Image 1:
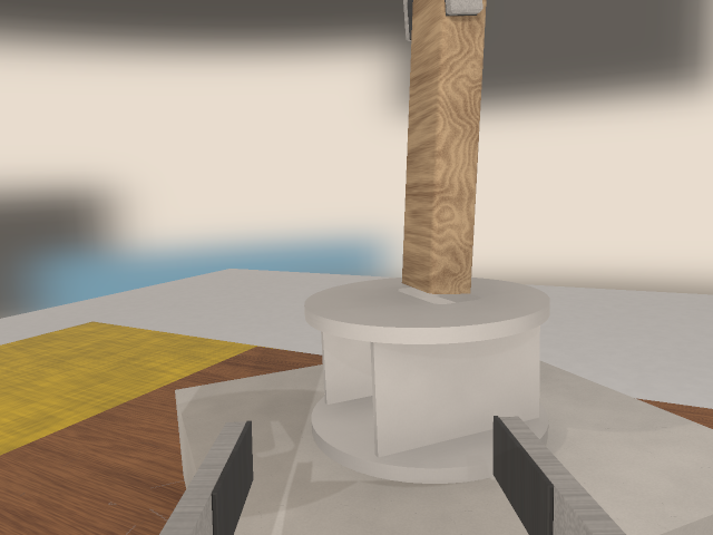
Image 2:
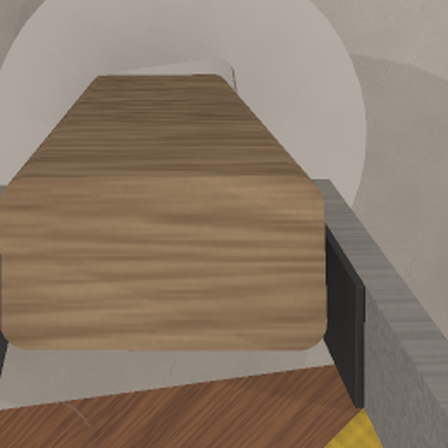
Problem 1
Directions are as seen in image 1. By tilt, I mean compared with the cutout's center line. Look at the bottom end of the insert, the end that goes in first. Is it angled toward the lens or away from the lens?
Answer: toward

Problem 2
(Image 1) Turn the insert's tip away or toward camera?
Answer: away

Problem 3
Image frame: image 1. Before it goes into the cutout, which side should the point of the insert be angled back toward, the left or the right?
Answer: It should be angled back toward the right.

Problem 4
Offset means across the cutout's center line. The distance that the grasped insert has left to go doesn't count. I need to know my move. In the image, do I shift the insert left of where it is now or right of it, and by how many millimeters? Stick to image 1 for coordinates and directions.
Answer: Right of it, 1.1 mm

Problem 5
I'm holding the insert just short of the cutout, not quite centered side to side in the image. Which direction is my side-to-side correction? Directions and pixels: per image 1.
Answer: Rightward.

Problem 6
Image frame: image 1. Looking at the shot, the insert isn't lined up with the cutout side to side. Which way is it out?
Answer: Left

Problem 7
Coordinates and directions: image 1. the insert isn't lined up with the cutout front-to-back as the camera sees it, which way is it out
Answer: back, away from the camera

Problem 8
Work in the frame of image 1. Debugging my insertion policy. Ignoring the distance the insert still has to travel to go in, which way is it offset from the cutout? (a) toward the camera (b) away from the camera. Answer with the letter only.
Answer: b

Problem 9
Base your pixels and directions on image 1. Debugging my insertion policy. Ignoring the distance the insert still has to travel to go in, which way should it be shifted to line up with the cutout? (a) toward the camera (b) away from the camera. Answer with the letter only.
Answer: a
